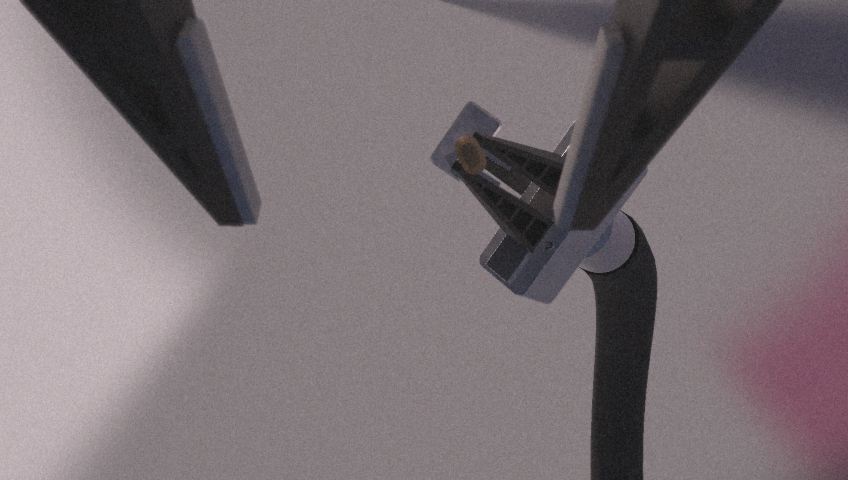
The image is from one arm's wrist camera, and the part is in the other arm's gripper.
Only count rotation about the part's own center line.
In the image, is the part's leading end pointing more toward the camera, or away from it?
toward
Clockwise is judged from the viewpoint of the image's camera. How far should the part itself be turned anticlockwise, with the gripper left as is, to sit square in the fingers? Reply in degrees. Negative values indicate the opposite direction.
29.7
